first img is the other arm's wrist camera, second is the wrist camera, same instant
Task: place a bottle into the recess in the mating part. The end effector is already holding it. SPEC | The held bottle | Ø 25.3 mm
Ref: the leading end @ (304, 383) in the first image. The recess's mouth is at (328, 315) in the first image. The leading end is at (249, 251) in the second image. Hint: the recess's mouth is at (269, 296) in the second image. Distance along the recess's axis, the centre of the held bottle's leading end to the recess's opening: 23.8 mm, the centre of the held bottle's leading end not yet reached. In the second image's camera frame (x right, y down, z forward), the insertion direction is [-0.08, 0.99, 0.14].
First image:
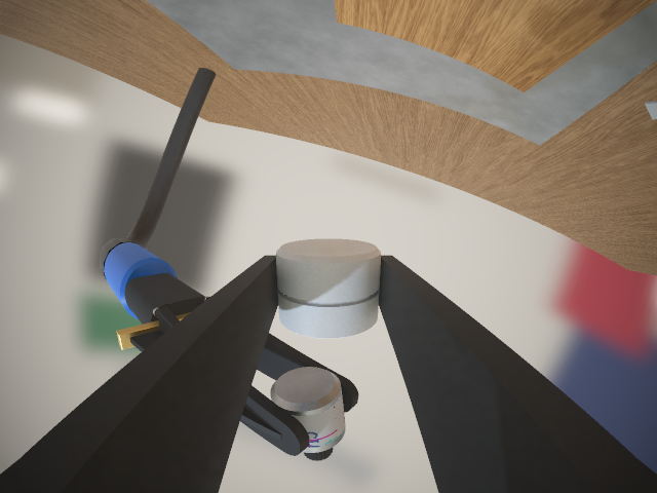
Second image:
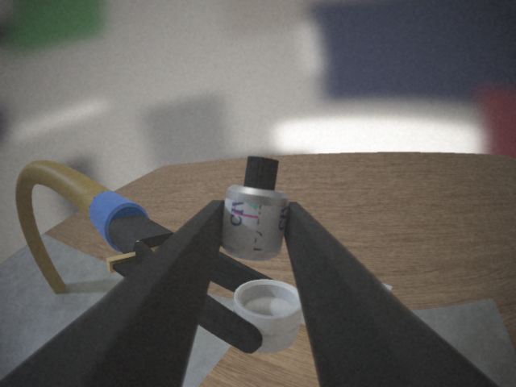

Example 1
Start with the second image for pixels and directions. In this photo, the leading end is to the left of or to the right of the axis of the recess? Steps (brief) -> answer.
Leading end at (249, 251), recess at (269, 296)
Gap along the axis ≈ 23.8 mm
Pushed straight in, it lands at (246, 297)
Its miss has a component of 22.8 px to the left
Scale that way ≈ 2.16 px/mm
Offset = 22.8 / 2.16 = 10.6 mm
Final answer: left
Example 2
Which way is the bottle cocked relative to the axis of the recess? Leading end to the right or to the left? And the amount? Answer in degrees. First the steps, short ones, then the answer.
Leading end at (249, 251)
30 mm back along its center line: (260, 179)
If it were straight, that would be at (255, 179)
The difference has a component of 4.7 px to the right
At about 2.53 px/mm, that's 4.7 / 2.53 = 1.9 mm
Its tail end leans asin(1.9 / 30) = 4° that way, so its leading end points to the left
Final answer: left, 4 degrees
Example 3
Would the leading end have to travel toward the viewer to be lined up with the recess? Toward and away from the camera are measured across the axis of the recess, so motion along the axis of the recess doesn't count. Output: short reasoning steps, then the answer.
The second image: leading end at (249, 251), recess at (269, 296)
The first image: leading end at (304, 383), recess at (328, 315)
Let g be the gap along the axis, d the offset away from the second image's camera, and s the offset to the right in the second image
s ≈ -10.5 mm
In the second image it looks 17.6 mm out along the axis: 0.83 g + 0.56 d + 0.03 s = 17.6
In the first image it looks -8.5 mm across the axis (right is positive): 0.84 d + 0.54 s = -8.5
Solving: g = 23.9 mm, d = -3.4 mm
Final answer: no
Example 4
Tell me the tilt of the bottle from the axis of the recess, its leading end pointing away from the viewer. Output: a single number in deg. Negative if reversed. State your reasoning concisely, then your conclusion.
If it were straight, the bottle would be seen about 67° from end-on
It's seen about 72° from end-on
Its tail end leans 72 - 67 = 5° away from the viewer, so its leading end points toward the viewer
Final answer: -5
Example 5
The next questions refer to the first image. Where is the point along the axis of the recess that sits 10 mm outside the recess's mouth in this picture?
(328, 341)
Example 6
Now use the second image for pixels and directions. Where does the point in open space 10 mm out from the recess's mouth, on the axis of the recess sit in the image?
(271, 278)
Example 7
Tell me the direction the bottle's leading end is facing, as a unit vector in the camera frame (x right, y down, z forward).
[-0.14, 0.99, 0.06]
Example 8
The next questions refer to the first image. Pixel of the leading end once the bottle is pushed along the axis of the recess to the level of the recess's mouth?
(301, 324)
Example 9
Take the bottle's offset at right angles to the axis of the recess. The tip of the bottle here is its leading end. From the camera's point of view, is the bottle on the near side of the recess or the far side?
The near side.
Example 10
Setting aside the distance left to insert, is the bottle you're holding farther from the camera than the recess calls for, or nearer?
Nearer
